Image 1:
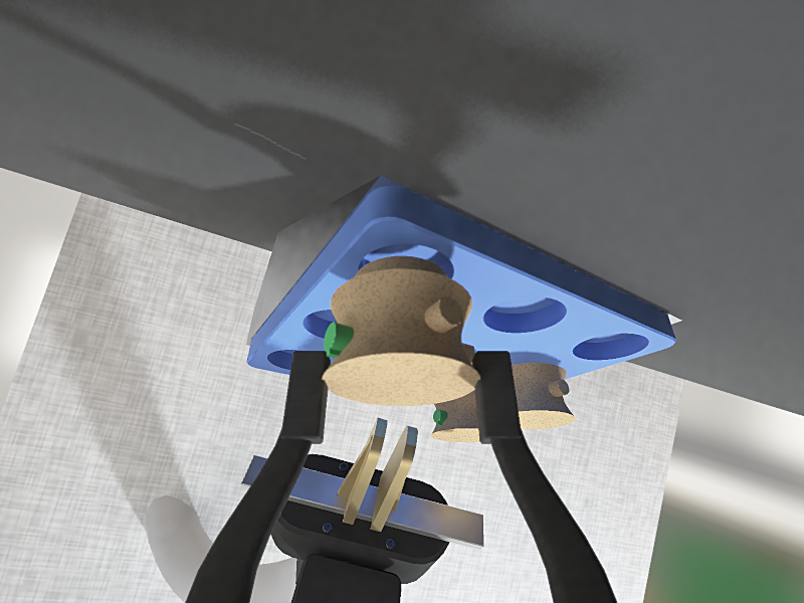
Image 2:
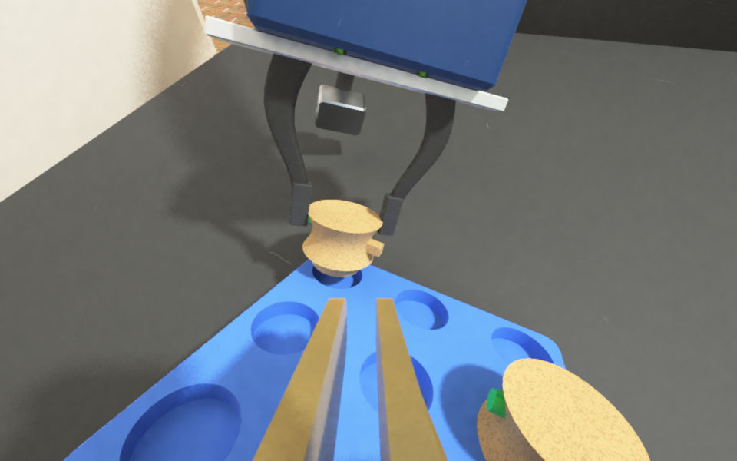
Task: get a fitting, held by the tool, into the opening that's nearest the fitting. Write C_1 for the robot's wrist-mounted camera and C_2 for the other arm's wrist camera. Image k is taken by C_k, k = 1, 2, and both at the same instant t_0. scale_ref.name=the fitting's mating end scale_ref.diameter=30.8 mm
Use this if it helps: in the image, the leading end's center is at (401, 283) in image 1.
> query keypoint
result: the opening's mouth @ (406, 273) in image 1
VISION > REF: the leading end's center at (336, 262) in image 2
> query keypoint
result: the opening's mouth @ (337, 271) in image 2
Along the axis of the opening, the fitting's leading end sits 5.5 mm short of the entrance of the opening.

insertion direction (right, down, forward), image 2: [-0.20, 0.87, 0.46]
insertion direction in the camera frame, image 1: [0.02, -0.87, 0.49]
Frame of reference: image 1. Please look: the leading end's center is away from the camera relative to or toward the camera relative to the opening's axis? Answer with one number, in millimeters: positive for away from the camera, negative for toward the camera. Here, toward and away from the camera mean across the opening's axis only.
-2.3
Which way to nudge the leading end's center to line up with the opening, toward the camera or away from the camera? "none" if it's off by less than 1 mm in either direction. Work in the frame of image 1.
away
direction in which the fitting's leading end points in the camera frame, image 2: [-0.21, 0.88, 0.43]
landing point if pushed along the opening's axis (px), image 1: (401, 269)
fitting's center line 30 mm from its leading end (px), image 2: (345, 218)
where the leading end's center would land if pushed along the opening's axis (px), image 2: (335, 269)
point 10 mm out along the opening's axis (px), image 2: (340, 258)
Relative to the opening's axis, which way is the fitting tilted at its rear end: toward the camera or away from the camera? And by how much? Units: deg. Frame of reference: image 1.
toward, 1 degree
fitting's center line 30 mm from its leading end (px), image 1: (401, 375)
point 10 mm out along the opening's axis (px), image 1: (405, 300)
